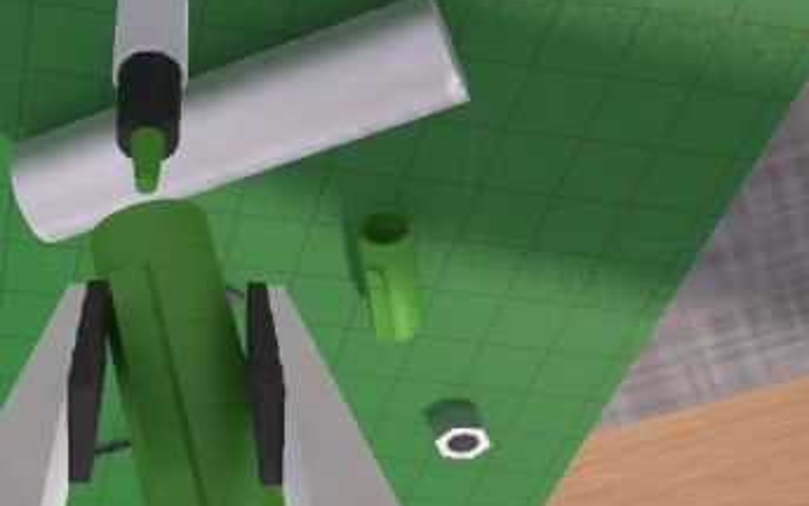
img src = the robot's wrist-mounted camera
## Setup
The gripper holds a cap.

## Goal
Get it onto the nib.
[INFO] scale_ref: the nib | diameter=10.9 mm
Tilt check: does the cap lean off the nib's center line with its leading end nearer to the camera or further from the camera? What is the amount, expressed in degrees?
nearer, 18 deg

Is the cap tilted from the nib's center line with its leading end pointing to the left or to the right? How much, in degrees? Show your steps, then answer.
Leading end at (147, 227)
30 mm back along its center line: (202, 461)
If it were straight, that would be at (140, 429)
The difference has a component of 65.1 px to the right
At about 9.0 px/mm, that's 65.1 / 9.0 = 7.2 mm
Its rear end leans asin(7.2 / 30) = 14° that way, so its leading end points to the left
=> left, 14 deg

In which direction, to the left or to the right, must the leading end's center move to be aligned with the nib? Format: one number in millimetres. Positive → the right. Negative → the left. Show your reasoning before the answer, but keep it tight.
Leading end at (147, 227), nib at (146, 186)
Gap along the axis ≈ 21.5 mm
Pushed straight on, it lands at (150, 118)
Its miss has a component of 2.0 px to the right
Scale that way ≈ 6.87 px/mm
Offset = 2.0 / 6.87 = 0.3 mm
=> -0.3

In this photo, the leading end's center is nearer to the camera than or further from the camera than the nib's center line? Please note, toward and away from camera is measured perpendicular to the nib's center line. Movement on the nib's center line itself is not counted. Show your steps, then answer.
Leading end at (147, 227), nib at (146, 186)
Gap along the axis ≈ 21.5 mm
Pushed straight on, it lands at (150, 118)
Its miss has a component of 68.6 px nearer to the camera
Scale that way ≈ 5.11 px/mm
Offset = 68.6 / 5.11 = 13.4 mm
=> nearer
